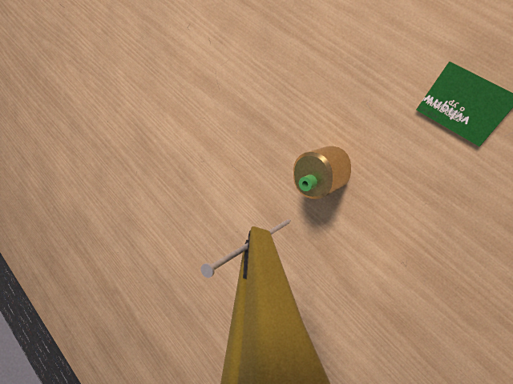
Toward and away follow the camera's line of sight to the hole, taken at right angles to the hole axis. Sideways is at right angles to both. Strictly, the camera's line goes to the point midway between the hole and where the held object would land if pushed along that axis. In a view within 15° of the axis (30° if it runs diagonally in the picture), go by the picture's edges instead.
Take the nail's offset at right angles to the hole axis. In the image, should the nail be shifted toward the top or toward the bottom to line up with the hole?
Toward the top
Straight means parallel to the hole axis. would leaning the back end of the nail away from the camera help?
yes
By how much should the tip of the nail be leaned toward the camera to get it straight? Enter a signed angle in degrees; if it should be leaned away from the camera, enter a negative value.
9°
